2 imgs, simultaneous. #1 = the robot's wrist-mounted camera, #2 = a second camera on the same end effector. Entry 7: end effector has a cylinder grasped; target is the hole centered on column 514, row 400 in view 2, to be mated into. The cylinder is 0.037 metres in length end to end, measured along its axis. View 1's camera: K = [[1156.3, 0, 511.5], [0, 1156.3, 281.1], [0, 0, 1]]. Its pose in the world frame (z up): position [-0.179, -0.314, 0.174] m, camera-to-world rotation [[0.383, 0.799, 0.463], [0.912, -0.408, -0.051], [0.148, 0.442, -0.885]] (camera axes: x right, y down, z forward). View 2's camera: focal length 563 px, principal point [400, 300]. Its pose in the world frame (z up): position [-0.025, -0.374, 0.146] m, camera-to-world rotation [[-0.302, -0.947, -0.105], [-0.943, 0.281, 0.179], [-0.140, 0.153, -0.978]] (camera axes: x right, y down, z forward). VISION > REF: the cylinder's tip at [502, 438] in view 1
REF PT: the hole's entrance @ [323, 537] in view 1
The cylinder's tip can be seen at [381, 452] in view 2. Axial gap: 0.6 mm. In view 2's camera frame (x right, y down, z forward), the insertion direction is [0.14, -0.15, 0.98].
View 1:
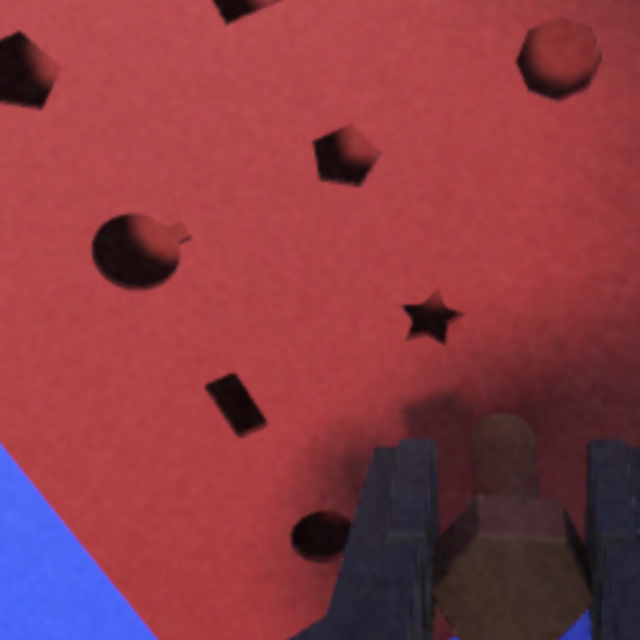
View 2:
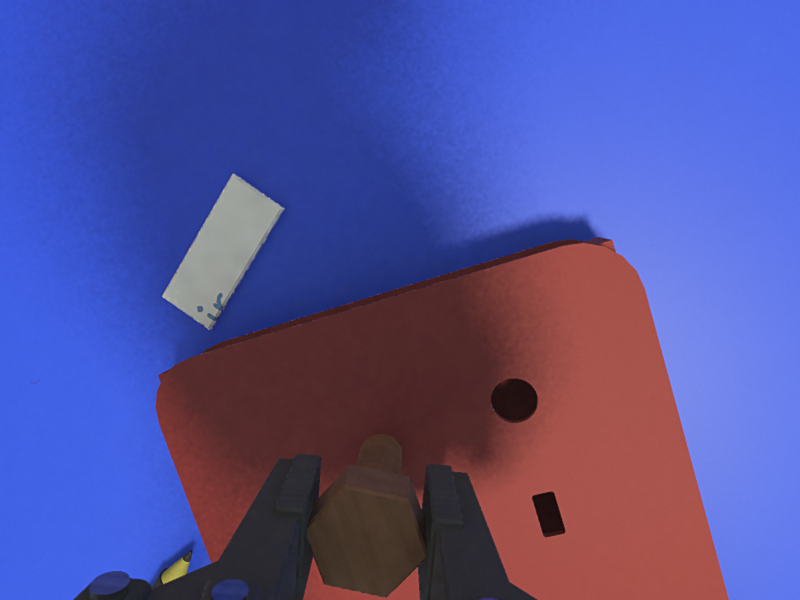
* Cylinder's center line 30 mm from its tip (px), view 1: [511, 560]
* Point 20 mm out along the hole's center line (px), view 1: [323, 622]
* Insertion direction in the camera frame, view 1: [-0.15, -0.44, 0.88]
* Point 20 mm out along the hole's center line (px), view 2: [520, 434]
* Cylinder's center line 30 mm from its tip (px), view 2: [369, 520]
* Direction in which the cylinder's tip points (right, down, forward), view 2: [0.04, -0.16, 0.99]
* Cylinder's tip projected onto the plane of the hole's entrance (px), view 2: [381, 451]
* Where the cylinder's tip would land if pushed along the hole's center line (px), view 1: [501, 435]
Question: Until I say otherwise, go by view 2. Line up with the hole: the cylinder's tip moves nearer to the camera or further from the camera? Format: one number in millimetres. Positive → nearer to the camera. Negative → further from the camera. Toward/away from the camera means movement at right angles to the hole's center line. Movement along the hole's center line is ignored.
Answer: 18.6
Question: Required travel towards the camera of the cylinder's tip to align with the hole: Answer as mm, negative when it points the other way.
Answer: 18.6
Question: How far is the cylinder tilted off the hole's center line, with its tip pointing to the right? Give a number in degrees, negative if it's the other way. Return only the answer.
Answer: -6
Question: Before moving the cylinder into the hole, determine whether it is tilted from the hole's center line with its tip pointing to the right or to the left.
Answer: Left
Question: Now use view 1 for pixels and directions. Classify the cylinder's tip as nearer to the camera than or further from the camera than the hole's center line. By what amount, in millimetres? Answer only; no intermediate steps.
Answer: Nearer, 15.4 mm
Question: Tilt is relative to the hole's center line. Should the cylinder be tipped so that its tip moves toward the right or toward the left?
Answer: Its tip should move toward the left.
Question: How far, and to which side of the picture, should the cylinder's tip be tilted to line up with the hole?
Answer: 6° to the left
